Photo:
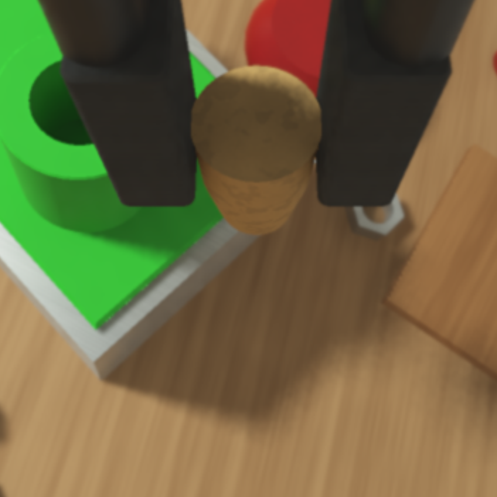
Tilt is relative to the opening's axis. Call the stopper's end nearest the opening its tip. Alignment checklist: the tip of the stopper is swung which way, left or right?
right
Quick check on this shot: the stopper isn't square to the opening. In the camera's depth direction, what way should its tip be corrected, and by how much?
Away from the camera, 3°
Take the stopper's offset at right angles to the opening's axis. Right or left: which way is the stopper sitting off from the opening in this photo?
right
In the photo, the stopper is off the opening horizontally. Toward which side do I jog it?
The left side
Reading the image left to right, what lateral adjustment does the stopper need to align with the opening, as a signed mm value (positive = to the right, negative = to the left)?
-33.1 mm
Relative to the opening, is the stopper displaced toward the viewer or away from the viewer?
Toward the viewer
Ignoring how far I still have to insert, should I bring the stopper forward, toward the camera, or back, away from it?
I should bring it back.
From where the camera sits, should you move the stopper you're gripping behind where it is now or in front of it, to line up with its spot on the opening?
Behind
